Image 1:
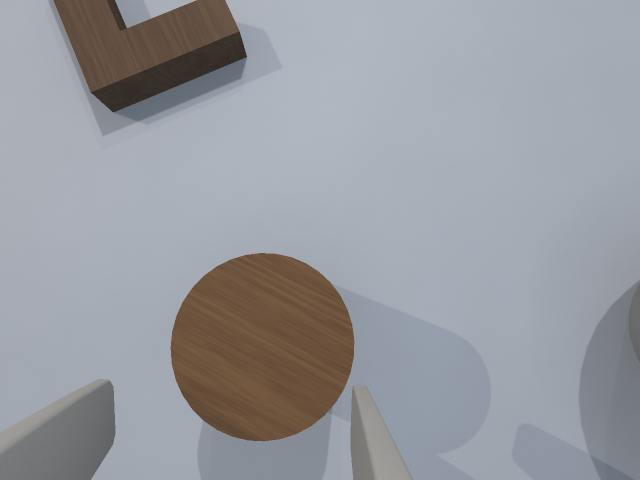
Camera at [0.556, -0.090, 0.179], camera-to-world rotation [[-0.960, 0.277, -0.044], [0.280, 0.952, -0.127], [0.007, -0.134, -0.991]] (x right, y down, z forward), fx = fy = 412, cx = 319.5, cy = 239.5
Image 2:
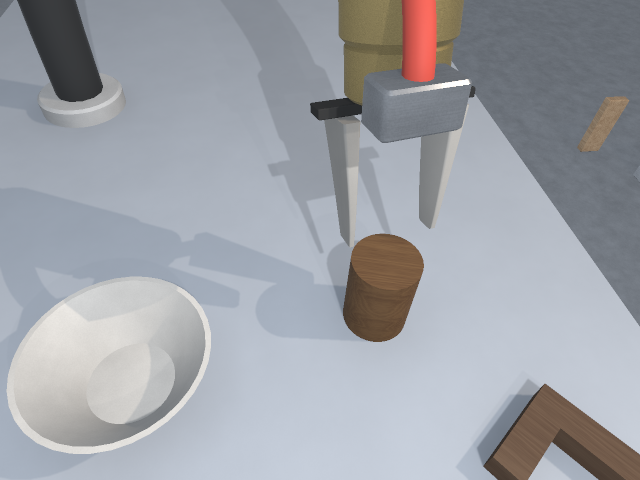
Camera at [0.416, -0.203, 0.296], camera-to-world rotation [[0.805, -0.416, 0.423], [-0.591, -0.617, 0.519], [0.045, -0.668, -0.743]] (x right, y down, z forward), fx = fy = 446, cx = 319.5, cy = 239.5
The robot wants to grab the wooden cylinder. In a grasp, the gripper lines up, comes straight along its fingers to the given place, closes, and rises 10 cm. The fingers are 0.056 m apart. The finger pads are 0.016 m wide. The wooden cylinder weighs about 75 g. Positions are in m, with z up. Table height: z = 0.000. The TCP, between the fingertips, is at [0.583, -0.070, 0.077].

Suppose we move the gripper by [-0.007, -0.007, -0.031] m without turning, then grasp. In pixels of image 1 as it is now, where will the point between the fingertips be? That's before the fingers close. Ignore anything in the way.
[268, 355]

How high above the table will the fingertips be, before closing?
0.046 m

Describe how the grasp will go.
It's held firmly, and lifts cleanly.
